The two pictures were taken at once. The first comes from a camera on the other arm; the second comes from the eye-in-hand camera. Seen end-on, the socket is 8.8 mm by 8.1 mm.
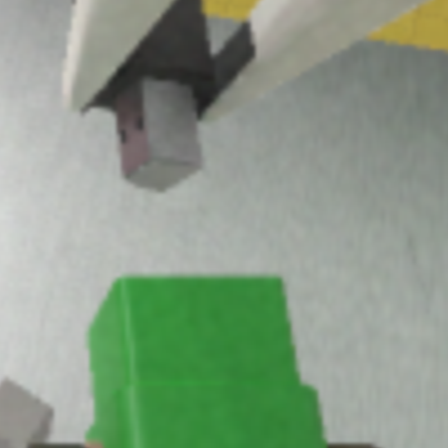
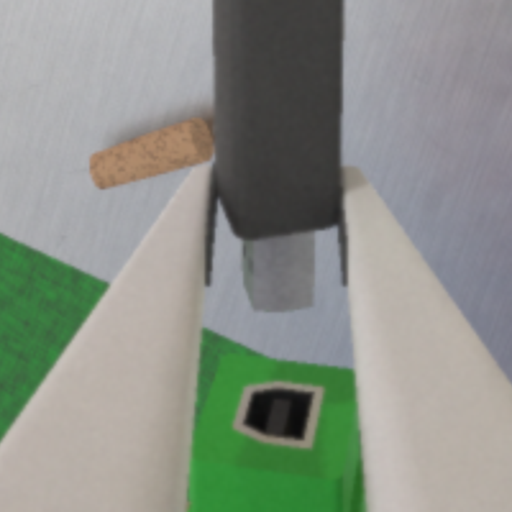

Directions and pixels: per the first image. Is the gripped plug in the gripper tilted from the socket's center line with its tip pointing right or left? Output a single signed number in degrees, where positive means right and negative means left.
0

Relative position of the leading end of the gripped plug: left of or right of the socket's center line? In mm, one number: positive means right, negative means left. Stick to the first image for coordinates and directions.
0

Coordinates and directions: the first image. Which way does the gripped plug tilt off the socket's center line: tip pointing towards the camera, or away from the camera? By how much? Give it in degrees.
0 deg

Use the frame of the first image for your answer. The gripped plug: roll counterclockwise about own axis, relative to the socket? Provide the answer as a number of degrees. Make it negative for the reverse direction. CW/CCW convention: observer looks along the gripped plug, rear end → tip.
+26
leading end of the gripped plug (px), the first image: (160, 176)
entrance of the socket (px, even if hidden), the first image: (179, 306)
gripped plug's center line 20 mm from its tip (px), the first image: (142, 41)
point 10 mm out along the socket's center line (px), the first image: (169, 230)
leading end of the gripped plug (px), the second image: (276, 293)
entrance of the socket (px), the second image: (278, 412)
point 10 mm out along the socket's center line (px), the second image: (278, 346)
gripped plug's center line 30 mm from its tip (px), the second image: (276, 72)
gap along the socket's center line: 18 mm
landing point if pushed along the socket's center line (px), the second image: (276, 411)
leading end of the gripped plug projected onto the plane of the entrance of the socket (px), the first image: (177, 307)
